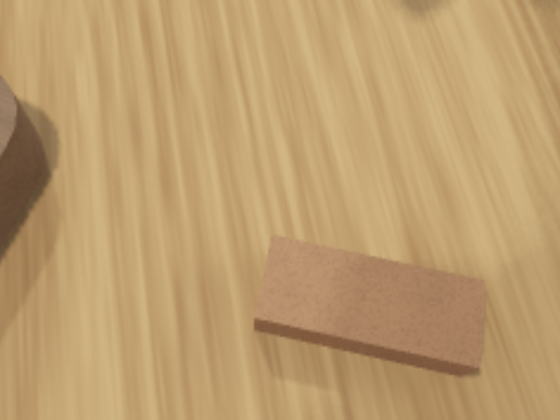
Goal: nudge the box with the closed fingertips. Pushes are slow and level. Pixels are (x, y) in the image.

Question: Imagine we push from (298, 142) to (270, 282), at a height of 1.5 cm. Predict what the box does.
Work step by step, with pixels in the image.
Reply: In the image, it goes mostly down.
The center of mass is at (366, 305).
The push's line passes left of the center of mass.
Pushing down, left of the center of mass, turns it counterclockwise.
Answer: It slides, and turns counterclockwise by about 25° (seen from above).
